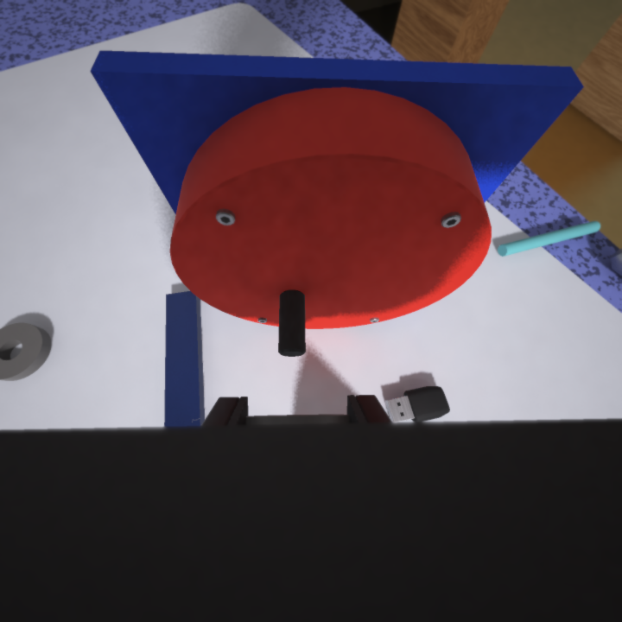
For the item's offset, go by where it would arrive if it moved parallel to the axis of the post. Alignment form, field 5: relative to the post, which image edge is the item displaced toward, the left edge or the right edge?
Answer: Right edge
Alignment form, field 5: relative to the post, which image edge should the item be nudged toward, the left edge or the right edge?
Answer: Left edge
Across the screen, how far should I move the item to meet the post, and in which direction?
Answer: 2.3 mm to the left
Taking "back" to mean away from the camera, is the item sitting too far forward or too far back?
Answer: too far forward
